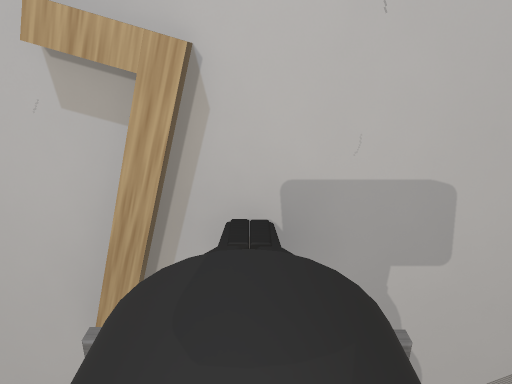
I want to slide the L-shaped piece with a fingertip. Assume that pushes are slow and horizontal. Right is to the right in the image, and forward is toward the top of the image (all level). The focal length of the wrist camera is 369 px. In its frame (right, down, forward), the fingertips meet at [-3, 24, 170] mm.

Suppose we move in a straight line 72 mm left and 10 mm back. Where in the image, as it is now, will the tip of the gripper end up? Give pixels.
[96, 265]

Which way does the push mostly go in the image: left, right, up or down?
left

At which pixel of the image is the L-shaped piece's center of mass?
[127, 181]

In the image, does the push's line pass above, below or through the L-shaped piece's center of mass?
Below it

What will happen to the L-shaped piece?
It slides, and turns clockwise by about 25° (seen from above).

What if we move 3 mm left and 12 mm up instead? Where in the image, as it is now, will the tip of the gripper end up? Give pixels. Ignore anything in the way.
[242, 258]

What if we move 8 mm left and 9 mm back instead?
[232, 261]

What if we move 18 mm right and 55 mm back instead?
[285, 340]

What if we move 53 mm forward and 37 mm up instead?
[247, 150]

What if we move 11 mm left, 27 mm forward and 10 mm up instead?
[222, 198]
